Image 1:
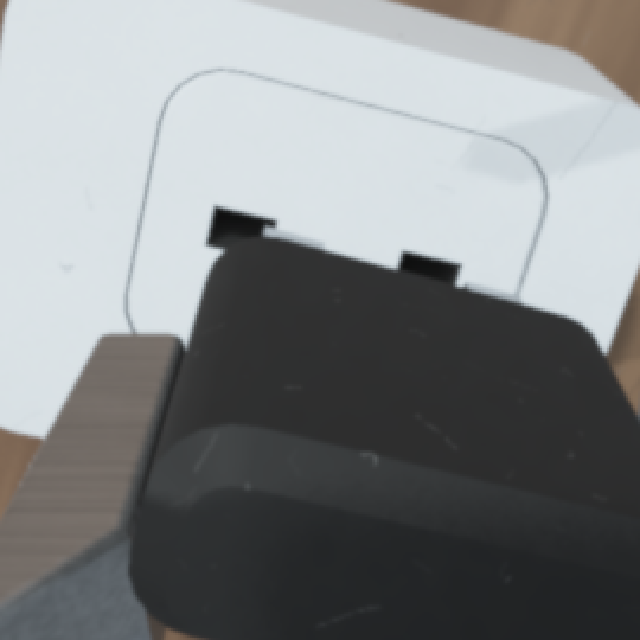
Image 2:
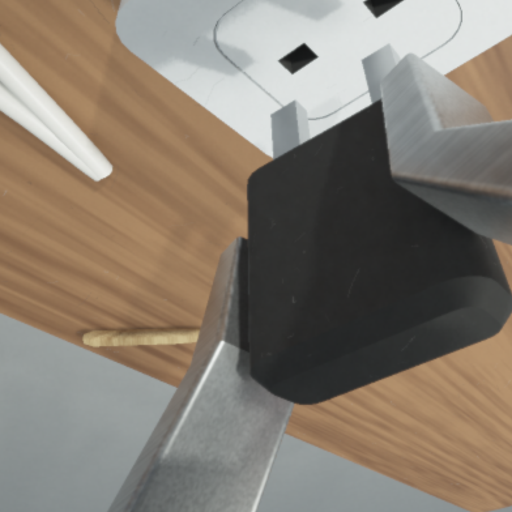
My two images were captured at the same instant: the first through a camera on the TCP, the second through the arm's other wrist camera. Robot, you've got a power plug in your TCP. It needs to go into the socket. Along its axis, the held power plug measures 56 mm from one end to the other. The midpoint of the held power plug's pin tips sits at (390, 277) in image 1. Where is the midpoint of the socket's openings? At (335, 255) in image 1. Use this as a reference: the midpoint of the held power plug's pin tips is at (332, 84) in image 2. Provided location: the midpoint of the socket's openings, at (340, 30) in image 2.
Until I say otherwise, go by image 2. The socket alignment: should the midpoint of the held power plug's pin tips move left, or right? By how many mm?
3.5 mm right
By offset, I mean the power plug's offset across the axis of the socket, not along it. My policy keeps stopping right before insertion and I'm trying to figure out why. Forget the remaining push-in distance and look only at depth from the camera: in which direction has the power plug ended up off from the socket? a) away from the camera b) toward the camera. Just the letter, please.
a
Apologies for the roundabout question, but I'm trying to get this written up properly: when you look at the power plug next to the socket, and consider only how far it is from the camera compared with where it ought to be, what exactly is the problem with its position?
It's too far from the camera
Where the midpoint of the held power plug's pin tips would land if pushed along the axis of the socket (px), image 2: (327, 52)
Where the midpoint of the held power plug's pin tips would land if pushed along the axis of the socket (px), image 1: (385, 244)
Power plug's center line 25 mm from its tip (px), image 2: (349, 180)
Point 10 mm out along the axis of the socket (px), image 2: (346, 60)
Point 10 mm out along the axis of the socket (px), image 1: (335, 286)
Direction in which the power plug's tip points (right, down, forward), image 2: [-0.12, -0.71, 0.69]
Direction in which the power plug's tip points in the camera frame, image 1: [-0.07, -0.39, 0.92]
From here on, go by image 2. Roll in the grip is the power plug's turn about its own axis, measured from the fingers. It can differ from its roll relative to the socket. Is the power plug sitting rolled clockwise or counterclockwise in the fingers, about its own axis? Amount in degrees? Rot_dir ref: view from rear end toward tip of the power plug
18° clockwise
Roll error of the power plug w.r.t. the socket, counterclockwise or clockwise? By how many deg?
2° clockwise
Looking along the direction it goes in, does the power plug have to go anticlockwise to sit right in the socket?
Yes
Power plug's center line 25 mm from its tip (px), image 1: (404, 380)
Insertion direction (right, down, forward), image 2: [-0.12, -0.71, 0.69]
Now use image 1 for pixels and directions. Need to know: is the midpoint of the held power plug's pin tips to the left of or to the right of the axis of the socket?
Right
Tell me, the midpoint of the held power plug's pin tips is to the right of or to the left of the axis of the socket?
Right
